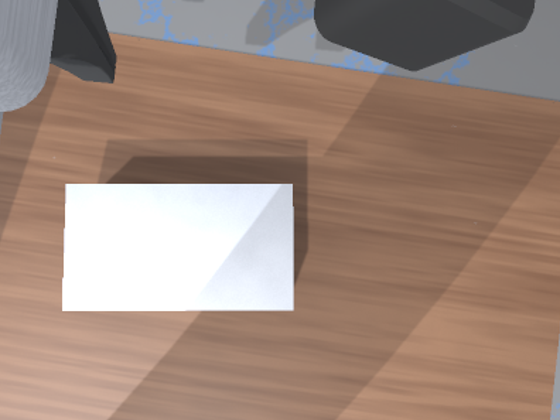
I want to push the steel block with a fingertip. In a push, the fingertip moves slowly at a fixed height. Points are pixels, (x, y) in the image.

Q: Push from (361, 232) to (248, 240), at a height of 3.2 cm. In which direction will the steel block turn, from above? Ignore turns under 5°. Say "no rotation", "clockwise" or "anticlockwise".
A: no rotation

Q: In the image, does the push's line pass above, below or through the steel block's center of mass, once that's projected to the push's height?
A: Through it

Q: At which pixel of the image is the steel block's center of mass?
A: (185, 246)

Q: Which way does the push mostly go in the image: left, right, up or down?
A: left
